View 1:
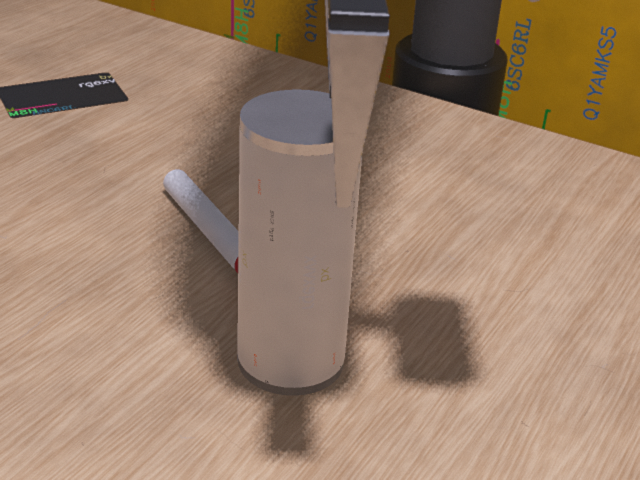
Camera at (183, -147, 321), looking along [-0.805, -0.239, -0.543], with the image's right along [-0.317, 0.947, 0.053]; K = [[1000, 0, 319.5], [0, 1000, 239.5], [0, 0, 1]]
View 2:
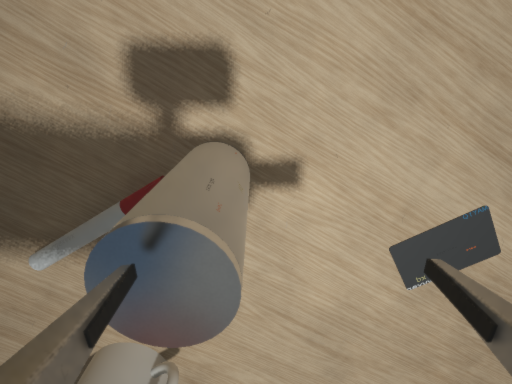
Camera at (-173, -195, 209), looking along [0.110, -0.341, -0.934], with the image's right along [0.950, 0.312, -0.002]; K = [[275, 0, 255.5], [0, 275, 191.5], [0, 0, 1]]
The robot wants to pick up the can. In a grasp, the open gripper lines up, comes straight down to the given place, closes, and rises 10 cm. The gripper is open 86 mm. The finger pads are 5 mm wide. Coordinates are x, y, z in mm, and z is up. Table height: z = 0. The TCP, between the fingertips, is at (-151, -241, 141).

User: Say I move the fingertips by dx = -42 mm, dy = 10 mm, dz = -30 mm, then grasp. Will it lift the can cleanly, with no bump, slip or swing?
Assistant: No

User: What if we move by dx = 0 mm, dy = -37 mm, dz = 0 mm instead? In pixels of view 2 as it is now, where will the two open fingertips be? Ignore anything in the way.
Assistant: (119, 353) and (368, 350)

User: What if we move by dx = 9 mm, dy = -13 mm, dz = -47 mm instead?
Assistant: (190, 234) and (369, 230)

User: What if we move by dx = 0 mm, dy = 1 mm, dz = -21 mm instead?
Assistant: (160, 233) and (394, 229)
